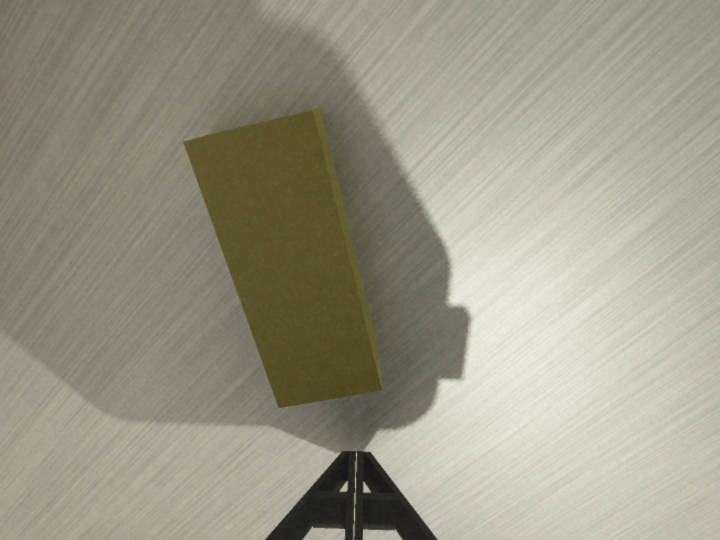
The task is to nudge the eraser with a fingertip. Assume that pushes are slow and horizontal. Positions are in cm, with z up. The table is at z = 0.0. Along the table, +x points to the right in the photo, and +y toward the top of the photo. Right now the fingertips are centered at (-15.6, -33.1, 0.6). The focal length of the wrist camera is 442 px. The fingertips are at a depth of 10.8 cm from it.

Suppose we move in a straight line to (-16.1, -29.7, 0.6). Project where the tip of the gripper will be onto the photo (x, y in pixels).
(331, 344)

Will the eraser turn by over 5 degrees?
No
